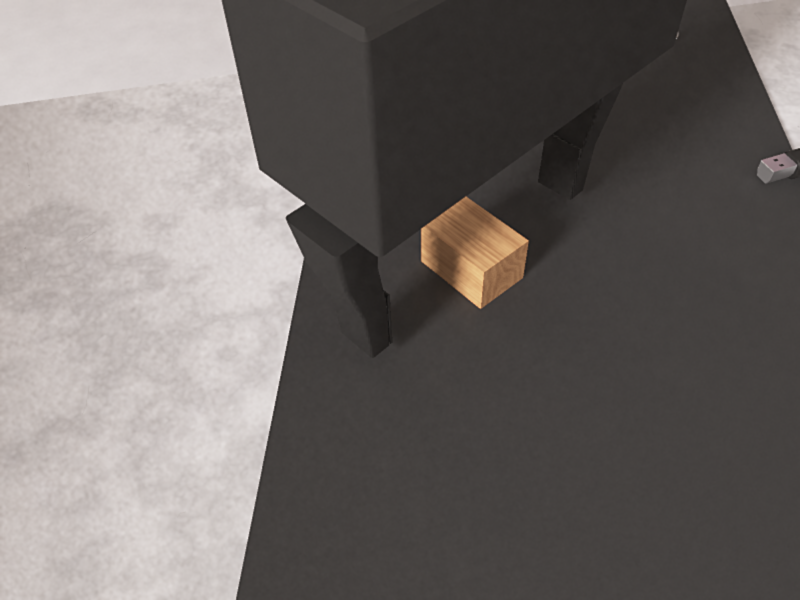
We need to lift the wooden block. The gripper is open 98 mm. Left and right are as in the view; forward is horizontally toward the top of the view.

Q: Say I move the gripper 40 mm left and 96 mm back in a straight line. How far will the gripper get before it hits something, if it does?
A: About 42 mm
